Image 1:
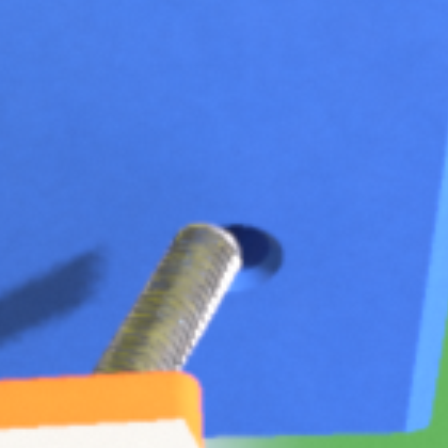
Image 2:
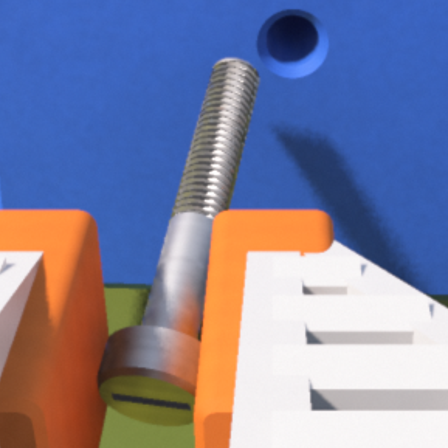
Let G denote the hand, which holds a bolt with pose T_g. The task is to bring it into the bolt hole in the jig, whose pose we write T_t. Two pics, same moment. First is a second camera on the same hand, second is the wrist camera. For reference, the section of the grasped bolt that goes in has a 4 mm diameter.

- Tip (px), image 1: (208, 249)
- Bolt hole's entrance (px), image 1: (232, 258)
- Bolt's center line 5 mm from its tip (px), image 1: (174, 306)
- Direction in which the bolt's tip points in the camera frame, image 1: [0.40, -0.71, 0.58]
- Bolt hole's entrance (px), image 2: (292, 44)
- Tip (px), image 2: (236, 74)
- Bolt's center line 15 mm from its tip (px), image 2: (197, 225)
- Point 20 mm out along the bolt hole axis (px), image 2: (296, 155)
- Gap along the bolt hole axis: 3 mm
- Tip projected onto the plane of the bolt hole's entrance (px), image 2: (237, 60)
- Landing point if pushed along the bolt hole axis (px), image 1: (206, 207)
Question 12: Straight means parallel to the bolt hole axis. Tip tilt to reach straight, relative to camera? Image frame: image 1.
11° toward the camera.
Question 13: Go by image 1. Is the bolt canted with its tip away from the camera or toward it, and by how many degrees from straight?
Tip away from the camera, 11°
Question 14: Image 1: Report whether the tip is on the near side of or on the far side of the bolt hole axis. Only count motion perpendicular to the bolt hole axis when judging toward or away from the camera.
Near side
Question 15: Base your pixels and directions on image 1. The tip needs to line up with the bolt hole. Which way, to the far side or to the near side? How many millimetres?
Far side, 4 mm
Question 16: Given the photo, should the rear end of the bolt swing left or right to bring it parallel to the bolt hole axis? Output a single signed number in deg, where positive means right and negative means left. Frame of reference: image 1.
23
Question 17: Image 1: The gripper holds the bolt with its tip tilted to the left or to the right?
The tip is tilted to the right.
